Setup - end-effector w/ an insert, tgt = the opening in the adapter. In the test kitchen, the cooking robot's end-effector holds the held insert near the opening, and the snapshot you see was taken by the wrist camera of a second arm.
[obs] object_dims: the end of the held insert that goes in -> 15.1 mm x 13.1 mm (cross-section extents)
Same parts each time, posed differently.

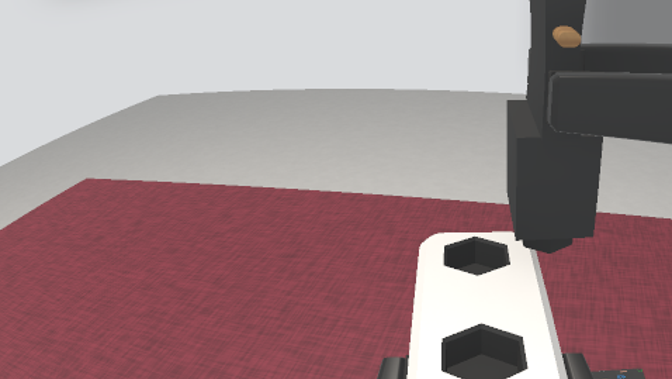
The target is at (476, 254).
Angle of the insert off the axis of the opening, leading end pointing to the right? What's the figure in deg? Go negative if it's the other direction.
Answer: +1.6

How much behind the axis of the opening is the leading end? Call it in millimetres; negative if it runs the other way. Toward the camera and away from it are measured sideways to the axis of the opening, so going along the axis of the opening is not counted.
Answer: +7.0

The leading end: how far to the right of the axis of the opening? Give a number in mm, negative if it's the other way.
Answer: +18.0

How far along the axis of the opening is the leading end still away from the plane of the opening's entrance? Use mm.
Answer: 1.8 mm

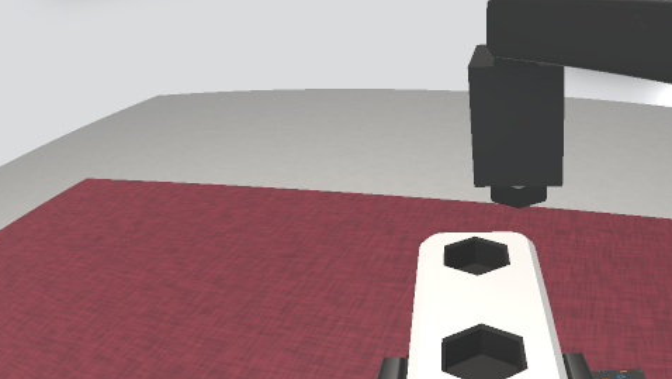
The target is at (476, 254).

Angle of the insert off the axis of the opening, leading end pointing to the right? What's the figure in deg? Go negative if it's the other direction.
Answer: +3.1

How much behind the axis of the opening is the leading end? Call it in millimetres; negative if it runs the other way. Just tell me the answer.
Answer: 0.0

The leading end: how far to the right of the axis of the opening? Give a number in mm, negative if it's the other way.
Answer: +10.2

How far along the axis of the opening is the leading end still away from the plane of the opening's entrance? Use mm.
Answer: 17.3 mm

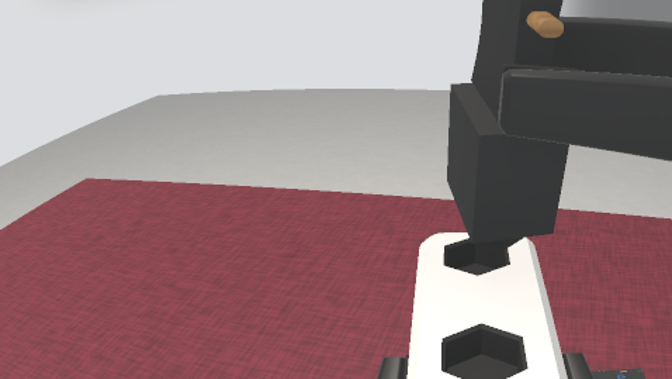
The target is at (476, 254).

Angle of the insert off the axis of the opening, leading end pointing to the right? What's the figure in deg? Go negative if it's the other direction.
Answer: -3.3

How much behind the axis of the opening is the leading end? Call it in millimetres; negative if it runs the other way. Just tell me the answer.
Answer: -2.2

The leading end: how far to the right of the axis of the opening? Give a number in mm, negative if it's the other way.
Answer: +4.5

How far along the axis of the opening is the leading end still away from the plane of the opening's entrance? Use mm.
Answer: 7.9 mm
